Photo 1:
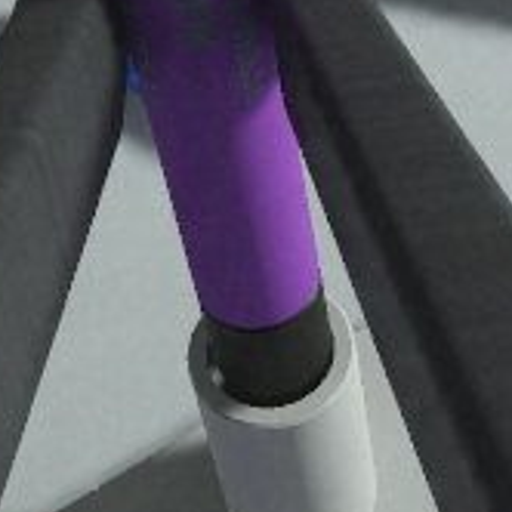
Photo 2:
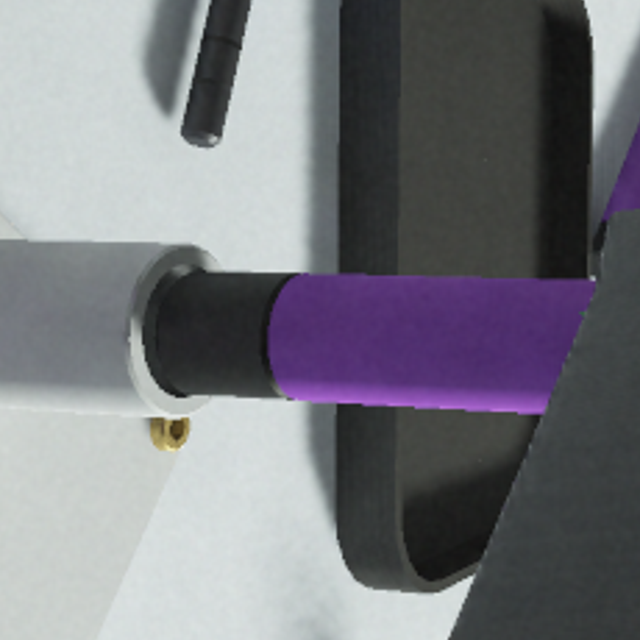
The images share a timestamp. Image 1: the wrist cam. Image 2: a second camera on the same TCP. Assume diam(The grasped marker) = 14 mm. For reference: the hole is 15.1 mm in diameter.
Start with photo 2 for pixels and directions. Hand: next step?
It's lined up and straight, so push it straight in.
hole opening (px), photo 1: [270, 349]
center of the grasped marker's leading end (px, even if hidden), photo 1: [272, 346]
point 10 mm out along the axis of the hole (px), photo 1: [259, 300]
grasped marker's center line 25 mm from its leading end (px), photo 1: [243, 216]
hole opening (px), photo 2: [186, 330]
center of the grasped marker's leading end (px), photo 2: [190, 332]
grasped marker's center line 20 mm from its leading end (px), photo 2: [347, 338]
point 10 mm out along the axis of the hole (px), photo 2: [264, 334]
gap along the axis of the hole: 0.2 mm
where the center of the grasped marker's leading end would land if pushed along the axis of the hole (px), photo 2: [188, 332]
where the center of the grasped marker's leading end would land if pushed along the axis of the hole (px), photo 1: [273, 346]
